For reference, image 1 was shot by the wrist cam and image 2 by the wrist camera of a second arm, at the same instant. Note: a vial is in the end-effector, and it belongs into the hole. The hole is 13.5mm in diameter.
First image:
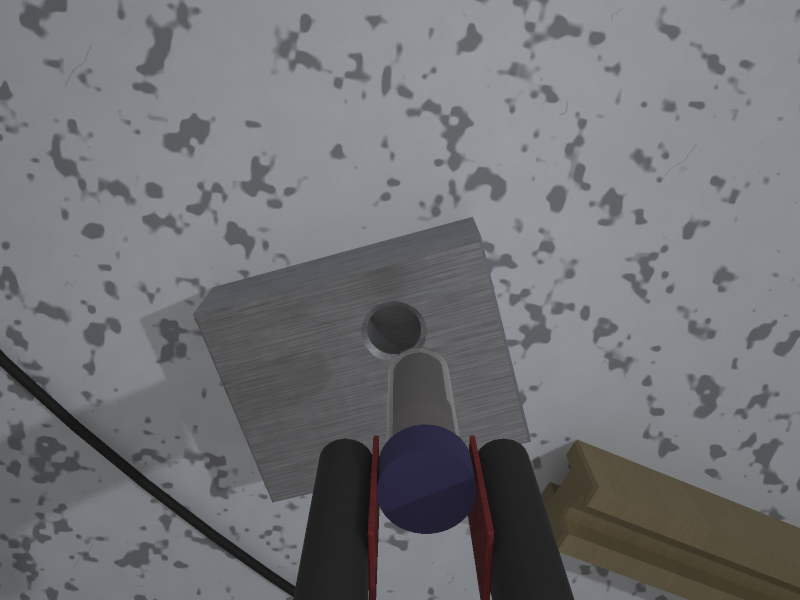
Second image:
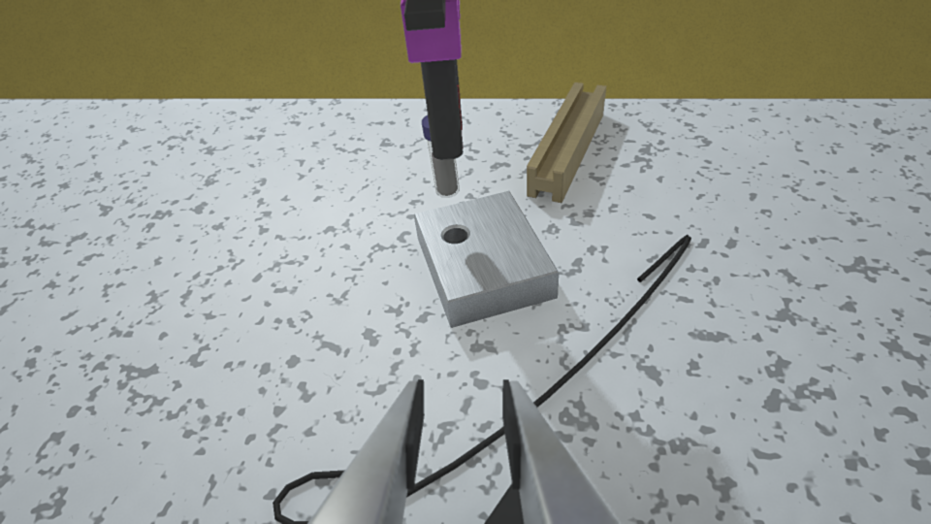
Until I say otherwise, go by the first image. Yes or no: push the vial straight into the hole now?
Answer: No. Move the vial 5.3 mm to the left and 1.6 mm away from the viewer. Then guide it straight in.
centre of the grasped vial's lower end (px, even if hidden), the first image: (418, 372)
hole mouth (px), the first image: (394, 332)
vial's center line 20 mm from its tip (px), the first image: (421, 420)
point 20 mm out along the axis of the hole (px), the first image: (393, 368)
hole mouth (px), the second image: (455, 234)
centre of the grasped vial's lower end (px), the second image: (447, 191)
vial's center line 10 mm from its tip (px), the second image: (445, 175)
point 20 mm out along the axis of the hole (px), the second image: (452, 205)
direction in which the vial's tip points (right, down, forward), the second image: [0.10, 0.72, 0.69]
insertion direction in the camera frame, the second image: [0.08, 0.72, 0.69]
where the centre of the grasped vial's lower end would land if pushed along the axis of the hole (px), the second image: (452, 228)
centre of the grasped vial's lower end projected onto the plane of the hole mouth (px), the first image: (415, 325)

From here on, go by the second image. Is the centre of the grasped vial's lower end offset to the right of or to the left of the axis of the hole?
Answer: left

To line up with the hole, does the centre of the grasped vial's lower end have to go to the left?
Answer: no
